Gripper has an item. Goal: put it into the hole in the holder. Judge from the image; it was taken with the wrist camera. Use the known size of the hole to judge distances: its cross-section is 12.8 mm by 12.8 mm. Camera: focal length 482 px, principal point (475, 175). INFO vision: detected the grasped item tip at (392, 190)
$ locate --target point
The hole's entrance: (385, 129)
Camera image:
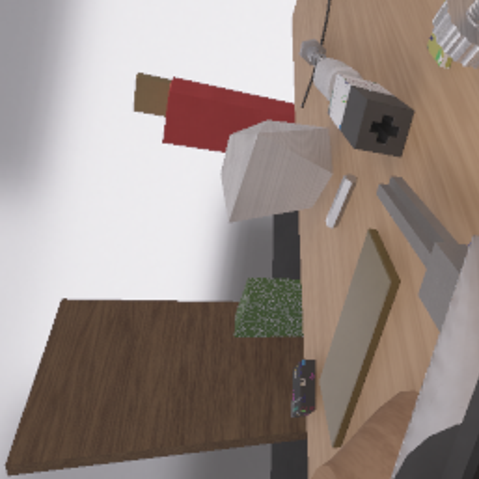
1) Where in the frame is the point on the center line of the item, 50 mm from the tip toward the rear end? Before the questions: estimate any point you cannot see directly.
(438, 251)

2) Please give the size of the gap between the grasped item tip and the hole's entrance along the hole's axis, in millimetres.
30 mm

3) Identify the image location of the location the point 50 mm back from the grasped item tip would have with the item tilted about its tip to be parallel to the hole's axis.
(438, 250)

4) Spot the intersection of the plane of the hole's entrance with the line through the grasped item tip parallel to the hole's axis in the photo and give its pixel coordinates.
(372, 165)

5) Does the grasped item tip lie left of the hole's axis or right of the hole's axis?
left

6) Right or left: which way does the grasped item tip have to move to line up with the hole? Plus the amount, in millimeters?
right, 7 mm

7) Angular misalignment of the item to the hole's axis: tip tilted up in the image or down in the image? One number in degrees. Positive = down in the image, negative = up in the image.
0

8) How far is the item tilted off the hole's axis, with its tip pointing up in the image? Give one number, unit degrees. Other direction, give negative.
0

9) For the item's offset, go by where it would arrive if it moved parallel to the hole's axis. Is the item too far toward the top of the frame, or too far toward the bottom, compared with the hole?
Too far toward the bottom

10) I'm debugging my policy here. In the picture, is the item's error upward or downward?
Downward
